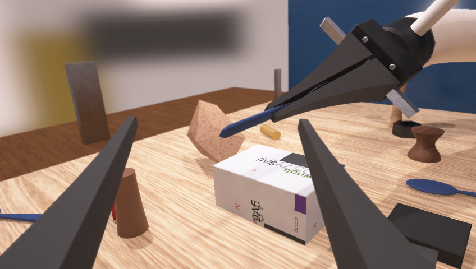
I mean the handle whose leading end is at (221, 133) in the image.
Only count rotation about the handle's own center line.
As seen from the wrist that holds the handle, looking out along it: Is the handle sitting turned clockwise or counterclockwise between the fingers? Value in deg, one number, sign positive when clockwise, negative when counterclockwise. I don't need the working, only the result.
7
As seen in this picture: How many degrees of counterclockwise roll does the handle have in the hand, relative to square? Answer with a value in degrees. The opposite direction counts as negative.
7
